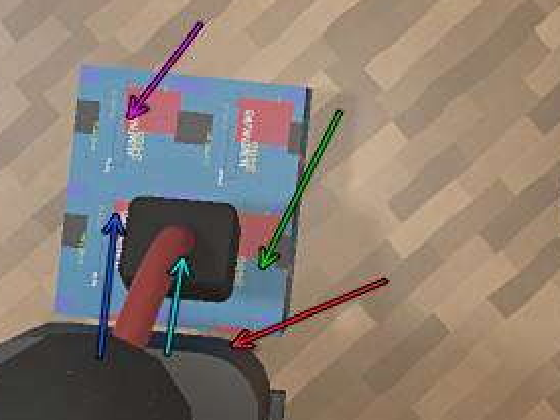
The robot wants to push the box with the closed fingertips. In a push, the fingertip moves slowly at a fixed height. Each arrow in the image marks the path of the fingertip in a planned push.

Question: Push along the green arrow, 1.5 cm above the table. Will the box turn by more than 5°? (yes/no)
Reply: yes
